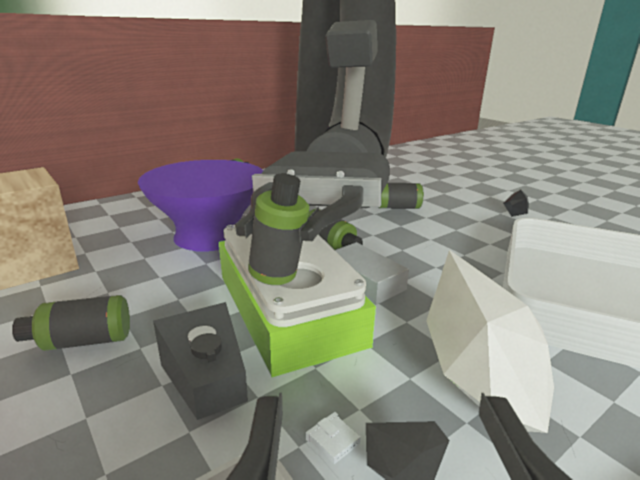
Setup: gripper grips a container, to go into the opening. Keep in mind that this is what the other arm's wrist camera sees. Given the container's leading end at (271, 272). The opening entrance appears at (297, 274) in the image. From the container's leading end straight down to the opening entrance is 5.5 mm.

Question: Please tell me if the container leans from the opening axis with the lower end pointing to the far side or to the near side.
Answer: Far side
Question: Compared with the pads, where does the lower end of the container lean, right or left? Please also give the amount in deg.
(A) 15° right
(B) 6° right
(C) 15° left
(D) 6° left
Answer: C
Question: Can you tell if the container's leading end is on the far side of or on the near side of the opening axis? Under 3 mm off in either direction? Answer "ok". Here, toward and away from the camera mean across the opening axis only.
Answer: Near side
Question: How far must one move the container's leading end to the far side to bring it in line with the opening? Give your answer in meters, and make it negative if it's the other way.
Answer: +0.006
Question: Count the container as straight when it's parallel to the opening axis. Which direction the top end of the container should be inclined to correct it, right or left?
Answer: It should be inclined to the left.
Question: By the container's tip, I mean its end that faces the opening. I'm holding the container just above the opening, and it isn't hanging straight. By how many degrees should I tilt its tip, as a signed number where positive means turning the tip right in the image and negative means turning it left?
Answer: 9°
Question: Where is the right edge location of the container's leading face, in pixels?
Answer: (292, 274)
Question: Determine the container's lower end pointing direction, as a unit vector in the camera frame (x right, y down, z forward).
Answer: [-0.19, 0.84, 0.51]
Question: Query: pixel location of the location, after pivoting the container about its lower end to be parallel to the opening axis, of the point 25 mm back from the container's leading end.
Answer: (270, 232)
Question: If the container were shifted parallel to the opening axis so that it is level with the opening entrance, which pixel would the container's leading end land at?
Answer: (272, 280)
